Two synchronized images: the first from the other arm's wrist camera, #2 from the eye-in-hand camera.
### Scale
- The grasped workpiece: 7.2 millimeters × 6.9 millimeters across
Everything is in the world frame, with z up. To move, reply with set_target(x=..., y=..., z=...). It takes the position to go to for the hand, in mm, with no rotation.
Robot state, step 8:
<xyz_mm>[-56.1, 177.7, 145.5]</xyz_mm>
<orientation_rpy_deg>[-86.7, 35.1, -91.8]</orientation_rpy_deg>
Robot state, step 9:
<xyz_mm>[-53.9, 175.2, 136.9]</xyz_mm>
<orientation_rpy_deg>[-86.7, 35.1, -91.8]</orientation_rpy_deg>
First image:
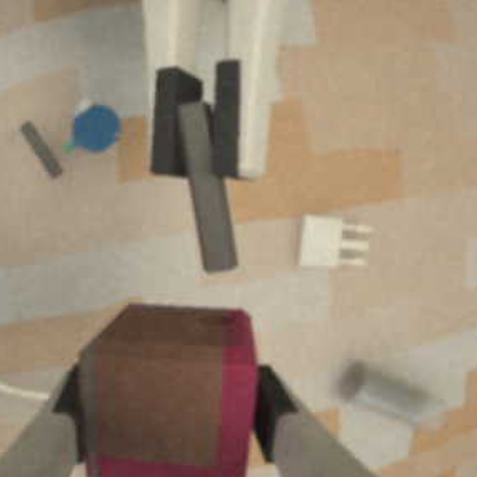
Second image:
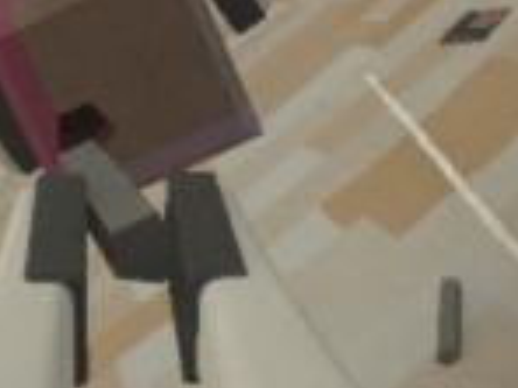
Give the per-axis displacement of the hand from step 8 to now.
[2.2, -2.5, -8.6]
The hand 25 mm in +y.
set_target(x=-53.9, y=200.2, z=136.9)
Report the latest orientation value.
[-86.7, 35.1, -91.8]
